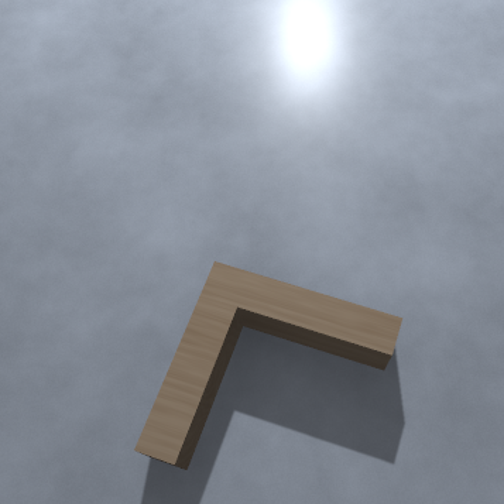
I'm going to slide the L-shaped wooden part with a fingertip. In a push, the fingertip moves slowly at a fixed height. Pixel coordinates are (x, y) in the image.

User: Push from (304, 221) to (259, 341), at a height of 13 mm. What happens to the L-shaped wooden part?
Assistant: It slides along with almost no turn.
